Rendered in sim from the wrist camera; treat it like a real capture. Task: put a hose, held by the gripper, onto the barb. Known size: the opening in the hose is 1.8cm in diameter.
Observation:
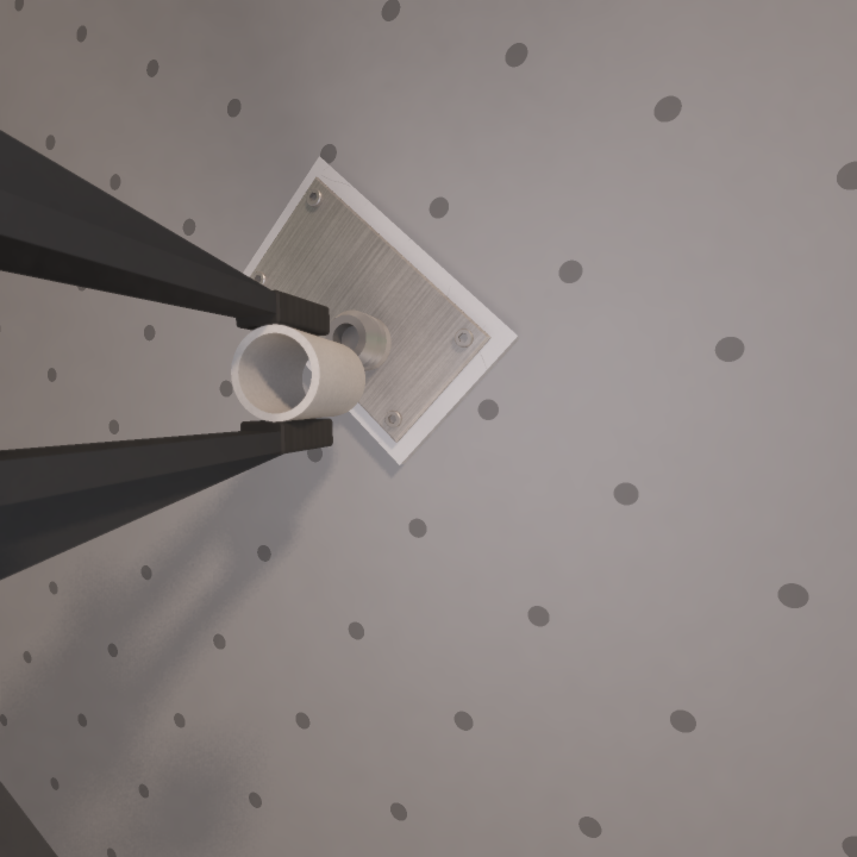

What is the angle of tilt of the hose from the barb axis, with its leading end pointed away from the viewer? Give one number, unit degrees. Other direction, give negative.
8
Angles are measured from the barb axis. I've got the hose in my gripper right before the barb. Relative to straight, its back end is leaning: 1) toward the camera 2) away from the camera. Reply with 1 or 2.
1
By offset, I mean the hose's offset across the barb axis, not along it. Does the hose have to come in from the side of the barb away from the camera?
Yes
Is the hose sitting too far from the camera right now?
Yes
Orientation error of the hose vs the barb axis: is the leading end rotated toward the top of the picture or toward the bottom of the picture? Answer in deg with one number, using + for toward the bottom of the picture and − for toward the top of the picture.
1
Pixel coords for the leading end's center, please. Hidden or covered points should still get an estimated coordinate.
(330, 379)
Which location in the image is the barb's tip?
(345, 338)
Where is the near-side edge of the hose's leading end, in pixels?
(365, 385)
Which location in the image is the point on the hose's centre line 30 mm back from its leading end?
(276, 373)
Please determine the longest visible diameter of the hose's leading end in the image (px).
74 px
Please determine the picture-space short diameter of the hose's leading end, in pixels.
69 px
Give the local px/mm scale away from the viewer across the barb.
3.0
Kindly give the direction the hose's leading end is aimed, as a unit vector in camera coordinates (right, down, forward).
[0.19, -0.06, 0.98]
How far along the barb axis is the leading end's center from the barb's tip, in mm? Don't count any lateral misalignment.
3 mm
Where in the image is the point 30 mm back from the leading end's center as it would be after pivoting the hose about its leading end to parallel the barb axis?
(258, 373)
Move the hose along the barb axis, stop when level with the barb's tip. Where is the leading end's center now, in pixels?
(336, 379)
